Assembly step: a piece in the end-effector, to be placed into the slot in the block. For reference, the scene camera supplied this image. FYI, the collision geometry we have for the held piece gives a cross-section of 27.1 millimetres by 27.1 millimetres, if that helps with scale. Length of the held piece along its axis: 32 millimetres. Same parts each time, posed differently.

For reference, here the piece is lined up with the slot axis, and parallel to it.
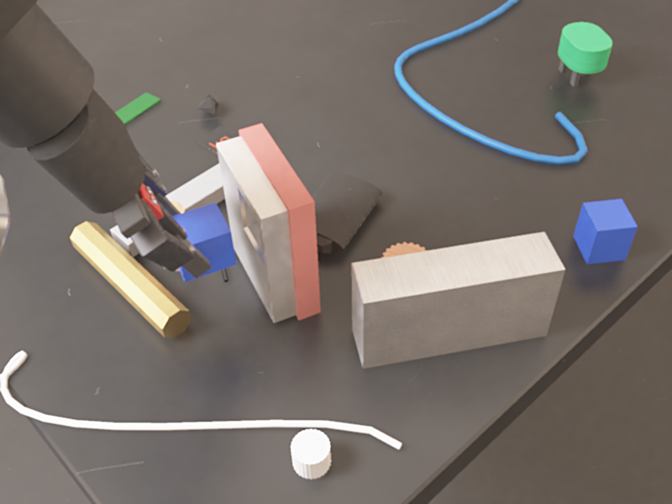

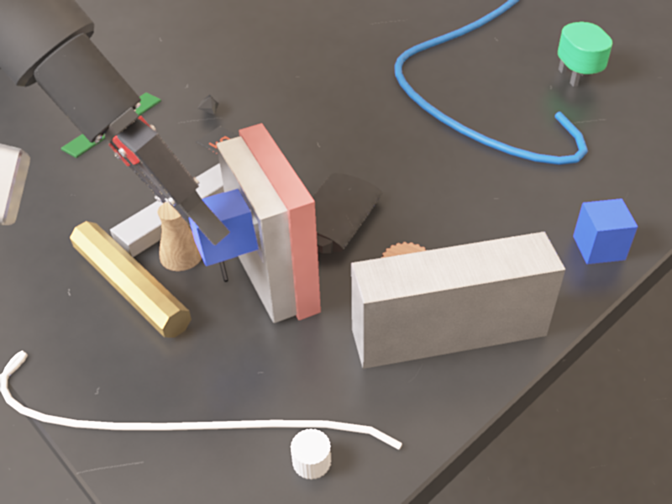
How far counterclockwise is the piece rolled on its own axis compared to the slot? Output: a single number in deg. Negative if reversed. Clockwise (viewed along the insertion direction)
9
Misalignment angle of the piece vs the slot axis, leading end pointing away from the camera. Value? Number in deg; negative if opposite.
-3
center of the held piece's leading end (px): (248, 218)
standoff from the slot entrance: 1 mm

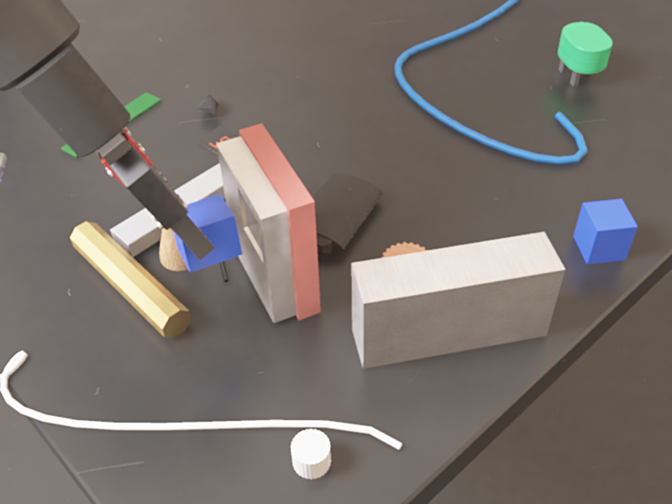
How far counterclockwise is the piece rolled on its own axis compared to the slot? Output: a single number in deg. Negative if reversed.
10
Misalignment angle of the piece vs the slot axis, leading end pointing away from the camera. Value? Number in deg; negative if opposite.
0
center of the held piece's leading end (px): (231, 223)
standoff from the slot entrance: 12 mm

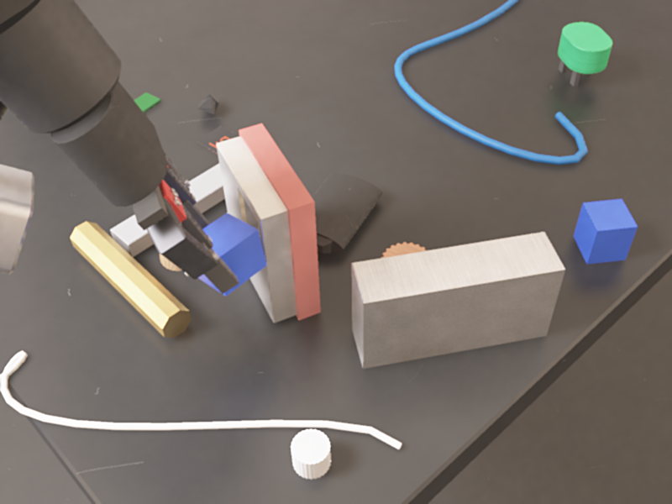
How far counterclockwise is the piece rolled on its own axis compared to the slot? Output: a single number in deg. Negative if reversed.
8
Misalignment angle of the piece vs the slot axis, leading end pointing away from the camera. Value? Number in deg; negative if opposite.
15
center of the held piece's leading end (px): (247, 239)
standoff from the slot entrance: 6 mm

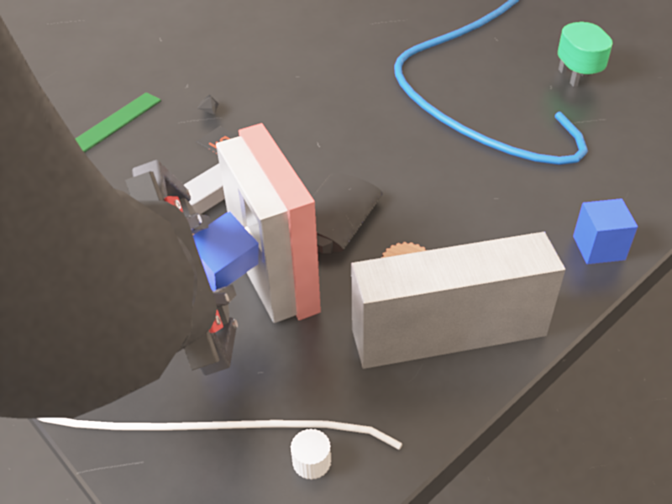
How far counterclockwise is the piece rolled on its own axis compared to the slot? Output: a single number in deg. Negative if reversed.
-17
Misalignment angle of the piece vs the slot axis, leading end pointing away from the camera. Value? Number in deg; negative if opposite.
8
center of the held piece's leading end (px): (244, 238)
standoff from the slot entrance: 5 mm
